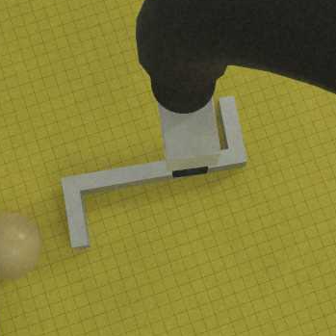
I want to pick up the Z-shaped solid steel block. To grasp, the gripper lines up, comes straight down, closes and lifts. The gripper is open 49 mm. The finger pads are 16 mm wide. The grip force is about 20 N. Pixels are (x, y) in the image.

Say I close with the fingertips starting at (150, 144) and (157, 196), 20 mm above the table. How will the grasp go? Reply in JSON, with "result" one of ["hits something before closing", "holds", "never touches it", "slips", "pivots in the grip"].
{"result": "holds"}
